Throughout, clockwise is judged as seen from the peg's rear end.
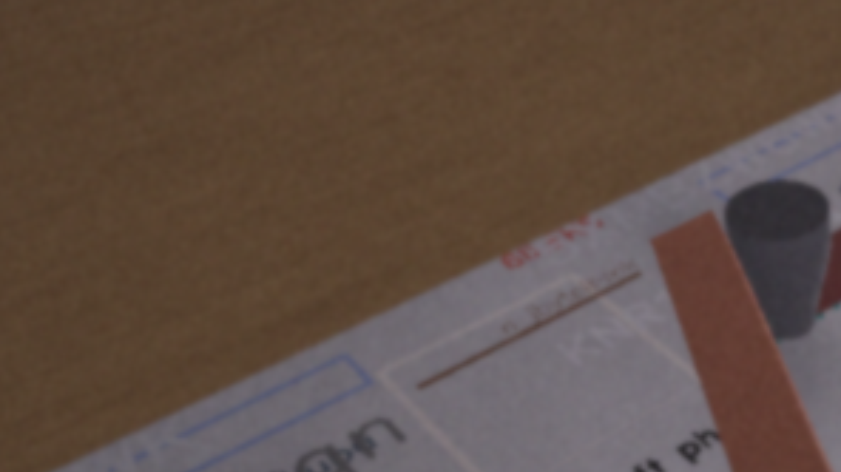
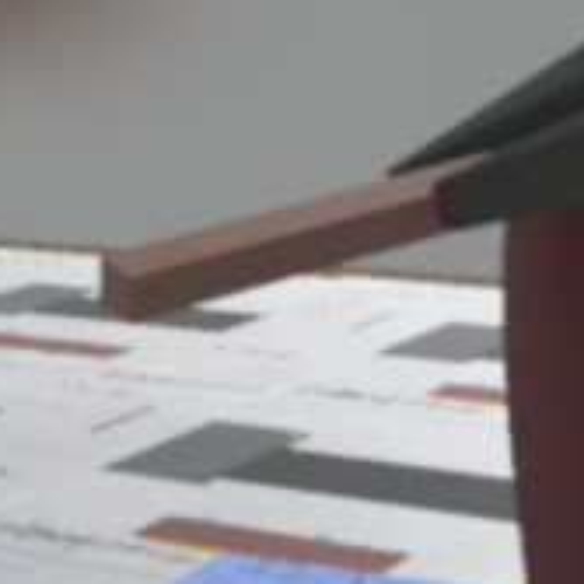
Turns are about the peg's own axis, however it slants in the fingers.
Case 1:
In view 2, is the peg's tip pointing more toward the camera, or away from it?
toward
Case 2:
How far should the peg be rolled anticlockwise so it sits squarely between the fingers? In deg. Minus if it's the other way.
-19
